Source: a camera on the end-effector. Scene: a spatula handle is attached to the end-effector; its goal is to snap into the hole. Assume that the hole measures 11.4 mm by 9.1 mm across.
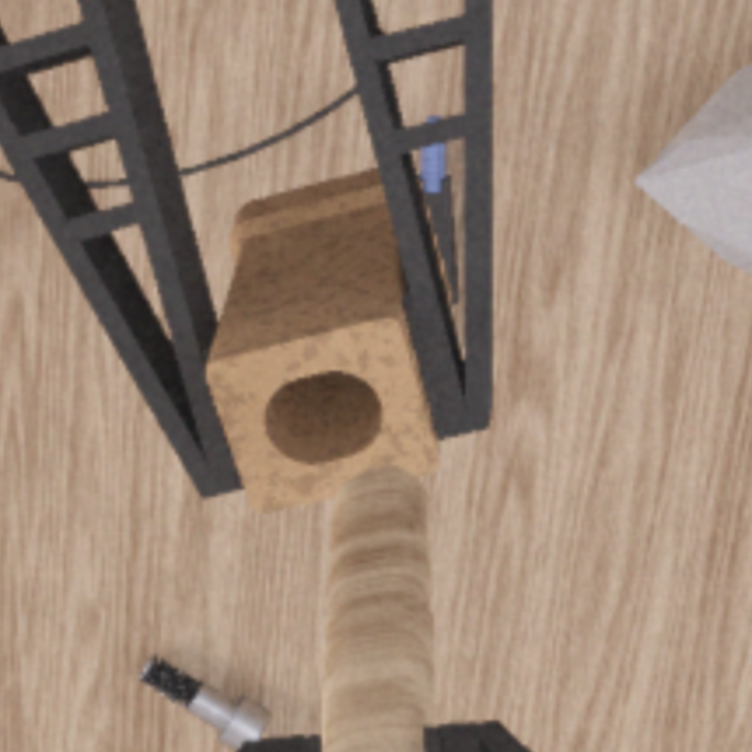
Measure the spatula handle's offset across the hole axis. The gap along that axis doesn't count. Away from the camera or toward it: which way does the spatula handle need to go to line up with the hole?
toward

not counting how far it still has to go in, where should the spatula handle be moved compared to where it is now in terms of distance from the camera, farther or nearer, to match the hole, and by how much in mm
nearer, 1.9 mm

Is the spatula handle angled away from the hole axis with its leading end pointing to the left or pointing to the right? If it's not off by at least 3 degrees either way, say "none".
none

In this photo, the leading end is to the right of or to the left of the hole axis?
Right

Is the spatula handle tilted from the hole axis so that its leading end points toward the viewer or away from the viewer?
Away

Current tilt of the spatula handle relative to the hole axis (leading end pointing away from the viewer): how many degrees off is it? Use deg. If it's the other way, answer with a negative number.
+2
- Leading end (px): (381, 484)
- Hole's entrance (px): (323, 418)
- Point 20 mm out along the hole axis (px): (311, 514)
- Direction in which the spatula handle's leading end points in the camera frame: [-0.06, -0.47, 0.88]

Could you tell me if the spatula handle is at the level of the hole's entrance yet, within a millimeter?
No
